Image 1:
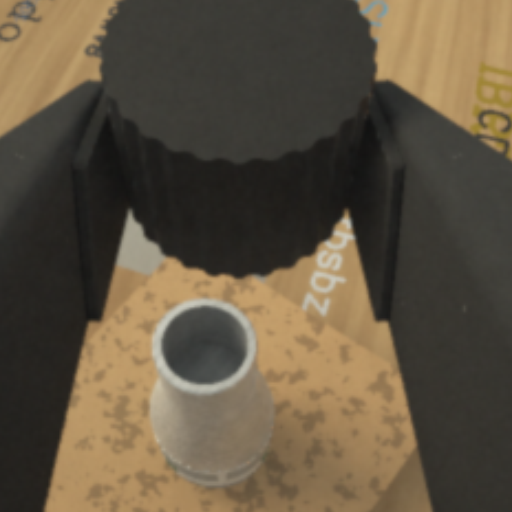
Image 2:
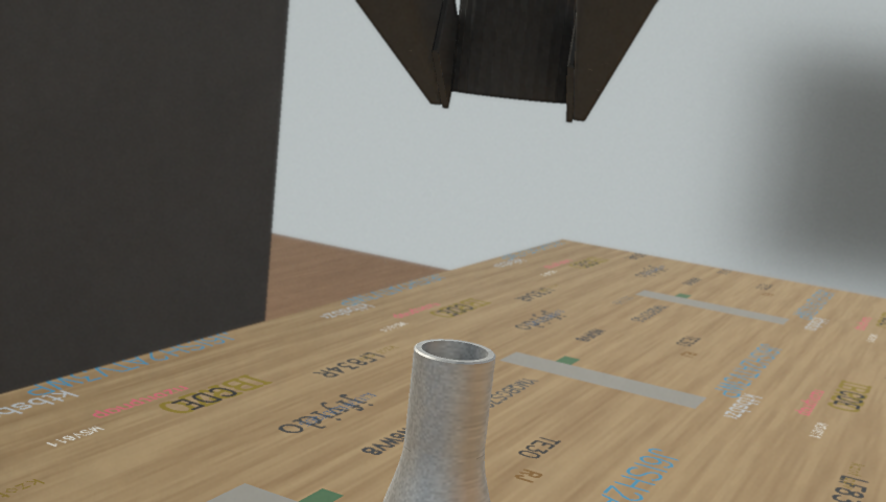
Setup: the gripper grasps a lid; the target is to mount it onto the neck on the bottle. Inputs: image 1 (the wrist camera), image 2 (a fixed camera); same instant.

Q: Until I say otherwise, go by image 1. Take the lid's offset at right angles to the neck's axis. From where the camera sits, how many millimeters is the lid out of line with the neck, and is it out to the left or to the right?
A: 5 mm, to the right
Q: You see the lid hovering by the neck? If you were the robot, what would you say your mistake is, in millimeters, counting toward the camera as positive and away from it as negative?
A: +1 mm
